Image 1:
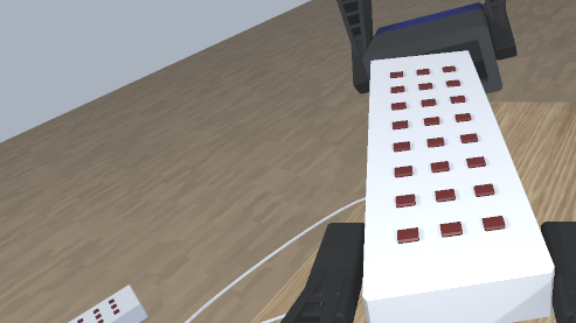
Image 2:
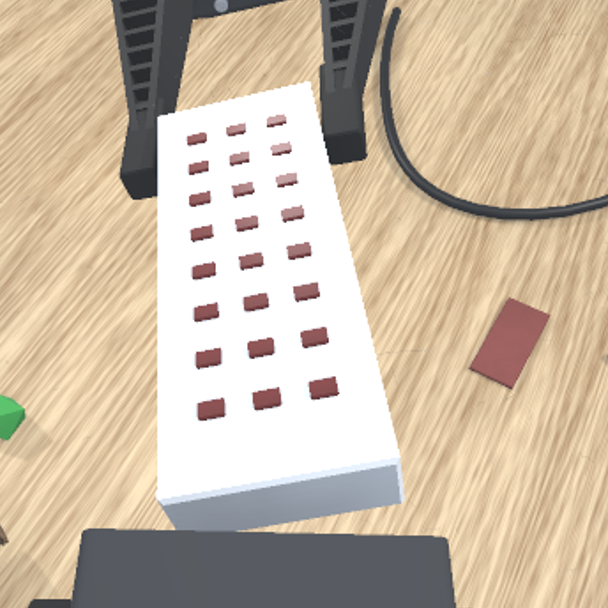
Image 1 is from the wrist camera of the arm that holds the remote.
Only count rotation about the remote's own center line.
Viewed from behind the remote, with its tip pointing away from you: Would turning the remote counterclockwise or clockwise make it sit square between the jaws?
Clockwise

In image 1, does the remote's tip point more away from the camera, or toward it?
Away

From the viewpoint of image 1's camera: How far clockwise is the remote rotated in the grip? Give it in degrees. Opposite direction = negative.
-3
